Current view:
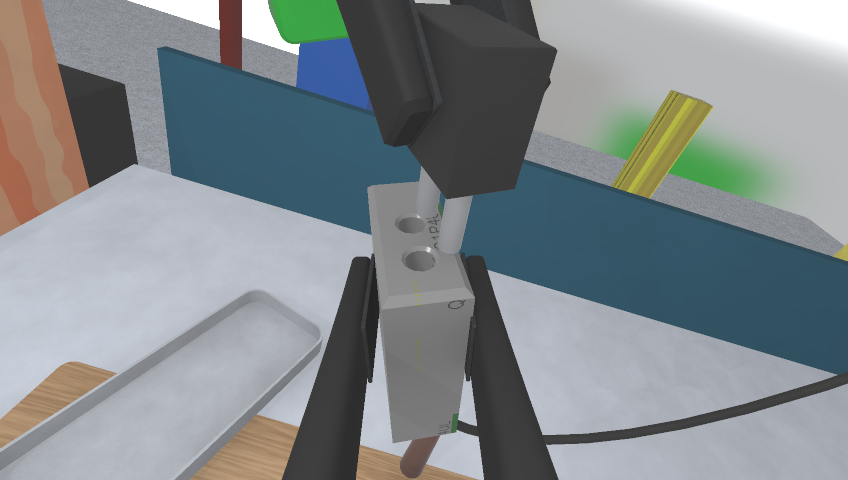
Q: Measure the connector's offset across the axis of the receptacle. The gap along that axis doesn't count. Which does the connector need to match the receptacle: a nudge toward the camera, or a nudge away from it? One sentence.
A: It needs a nudge toward the camera.
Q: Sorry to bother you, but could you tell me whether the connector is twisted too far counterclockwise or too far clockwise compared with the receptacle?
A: Counterclockwise
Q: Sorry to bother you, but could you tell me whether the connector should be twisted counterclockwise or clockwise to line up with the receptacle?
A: Clockwise
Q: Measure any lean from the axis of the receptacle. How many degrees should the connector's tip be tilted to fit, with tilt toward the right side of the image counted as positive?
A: 6°
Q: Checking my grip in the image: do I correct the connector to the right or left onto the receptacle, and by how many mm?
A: Left, 5 mm
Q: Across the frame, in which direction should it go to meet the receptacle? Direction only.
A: left
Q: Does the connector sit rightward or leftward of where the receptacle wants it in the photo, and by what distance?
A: Rightward, 5 mm
